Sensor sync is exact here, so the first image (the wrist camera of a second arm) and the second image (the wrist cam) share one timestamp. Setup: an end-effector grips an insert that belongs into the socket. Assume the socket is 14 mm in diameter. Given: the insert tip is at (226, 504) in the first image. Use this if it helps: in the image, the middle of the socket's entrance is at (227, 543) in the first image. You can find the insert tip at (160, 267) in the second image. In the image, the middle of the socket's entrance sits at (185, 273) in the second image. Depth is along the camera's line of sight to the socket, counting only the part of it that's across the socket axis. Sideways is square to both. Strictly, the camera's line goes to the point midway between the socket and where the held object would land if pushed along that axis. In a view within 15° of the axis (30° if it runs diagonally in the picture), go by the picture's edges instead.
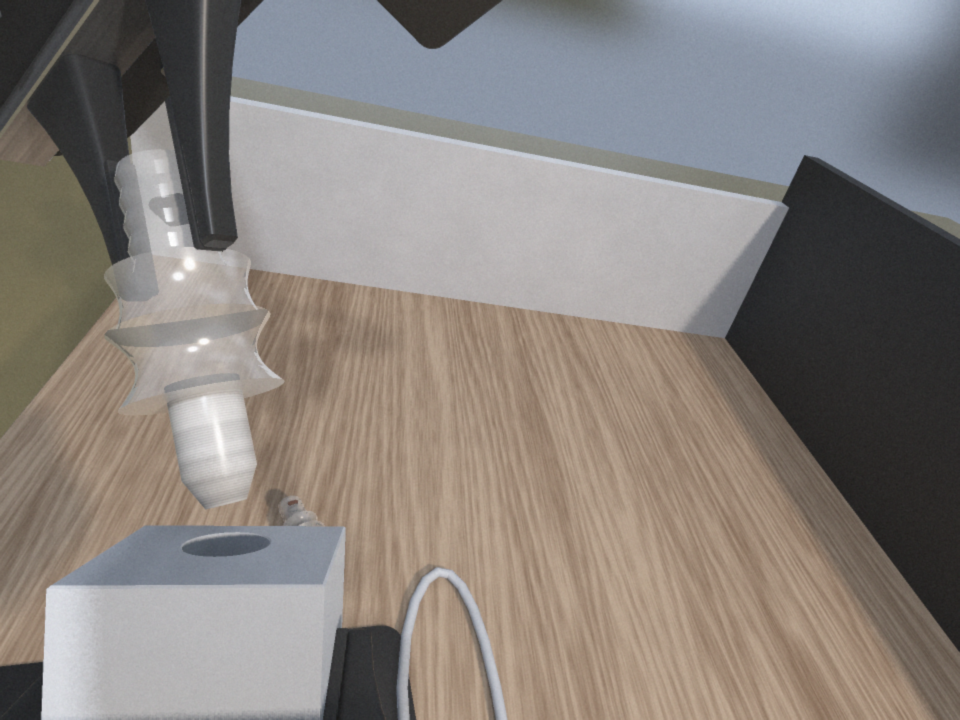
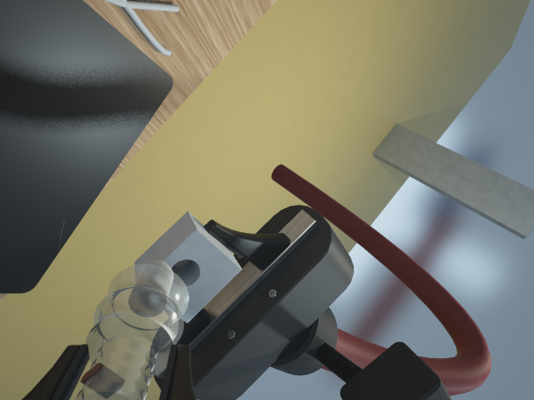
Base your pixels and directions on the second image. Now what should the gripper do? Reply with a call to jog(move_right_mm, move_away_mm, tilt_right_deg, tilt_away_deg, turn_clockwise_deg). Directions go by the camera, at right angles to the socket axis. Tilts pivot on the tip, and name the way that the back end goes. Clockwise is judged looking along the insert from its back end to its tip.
jog(9.7, 8.8, 17, -1, 0)
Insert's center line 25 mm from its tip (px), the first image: (201, 376)
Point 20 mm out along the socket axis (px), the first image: (231, 426)
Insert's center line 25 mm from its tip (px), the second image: (146, 304)
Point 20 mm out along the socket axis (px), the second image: (192, 296)
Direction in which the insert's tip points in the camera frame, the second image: [-0.08, -0.37, 0.93]
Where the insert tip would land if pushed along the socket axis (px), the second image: (159, 263)
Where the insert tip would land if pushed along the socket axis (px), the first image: (225, 524)
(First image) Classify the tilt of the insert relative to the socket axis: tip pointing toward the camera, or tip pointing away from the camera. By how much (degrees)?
Toward, 11 degrees
